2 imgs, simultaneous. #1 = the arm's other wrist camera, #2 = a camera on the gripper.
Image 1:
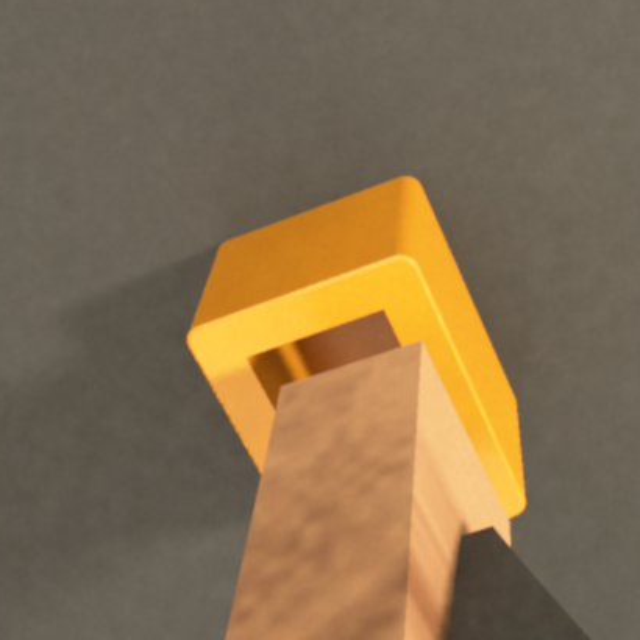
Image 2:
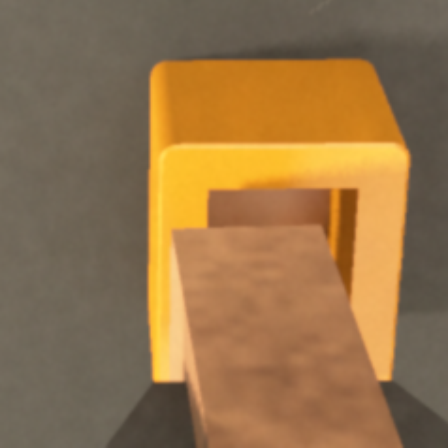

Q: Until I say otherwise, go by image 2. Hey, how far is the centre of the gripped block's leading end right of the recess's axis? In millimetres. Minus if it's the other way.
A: -5.1
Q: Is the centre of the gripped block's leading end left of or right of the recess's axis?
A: left
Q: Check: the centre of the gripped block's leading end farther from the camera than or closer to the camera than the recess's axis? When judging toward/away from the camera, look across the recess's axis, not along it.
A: closer
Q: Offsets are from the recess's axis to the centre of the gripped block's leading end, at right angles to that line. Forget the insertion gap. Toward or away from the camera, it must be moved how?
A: Away from the camera
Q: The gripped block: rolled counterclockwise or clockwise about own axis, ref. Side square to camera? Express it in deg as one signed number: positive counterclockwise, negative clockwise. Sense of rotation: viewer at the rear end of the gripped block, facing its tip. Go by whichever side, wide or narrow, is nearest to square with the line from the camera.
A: -13
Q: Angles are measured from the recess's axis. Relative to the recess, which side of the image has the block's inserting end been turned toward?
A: Left
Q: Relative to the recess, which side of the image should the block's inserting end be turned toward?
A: Right
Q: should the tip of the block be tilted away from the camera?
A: no
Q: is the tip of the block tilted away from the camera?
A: yes
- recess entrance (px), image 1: x=362, y=427
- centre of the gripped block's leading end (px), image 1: x=398, y=453
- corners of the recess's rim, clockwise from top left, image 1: x=245, y=357, x=383, y=309, x=471, y=492, x=342, y=534
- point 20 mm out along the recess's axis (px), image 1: x=351, y=529
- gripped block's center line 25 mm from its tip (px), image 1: x=387, y=609
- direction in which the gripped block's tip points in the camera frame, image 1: [0.02, -0.50, 0.87]
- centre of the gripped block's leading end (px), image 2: x=242, y=330
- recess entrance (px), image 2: x=278, y=290
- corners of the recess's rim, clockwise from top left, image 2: x=207, y=189, x=358, y=188, x=345, y=386, x=202, y=387
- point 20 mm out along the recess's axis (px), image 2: x=299, y=391
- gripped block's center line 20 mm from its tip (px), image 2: x=267, y=434
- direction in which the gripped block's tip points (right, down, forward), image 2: [-0.03, -0.35, 0.94]
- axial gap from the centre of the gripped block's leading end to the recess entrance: 8.3 mm
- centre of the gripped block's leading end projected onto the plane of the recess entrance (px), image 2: x=236, y=290
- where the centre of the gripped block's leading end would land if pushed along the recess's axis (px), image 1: x=401, y=414
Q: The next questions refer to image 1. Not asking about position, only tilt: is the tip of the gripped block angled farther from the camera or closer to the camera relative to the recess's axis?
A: closer
